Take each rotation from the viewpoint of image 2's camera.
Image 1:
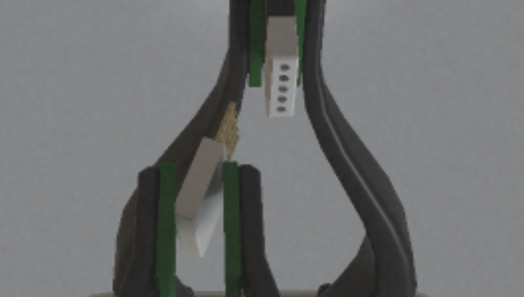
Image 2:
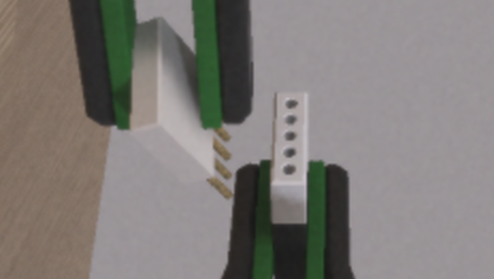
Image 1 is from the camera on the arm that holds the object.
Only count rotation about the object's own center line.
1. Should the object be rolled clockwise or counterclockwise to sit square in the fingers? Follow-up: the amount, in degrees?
clockwise, 4°
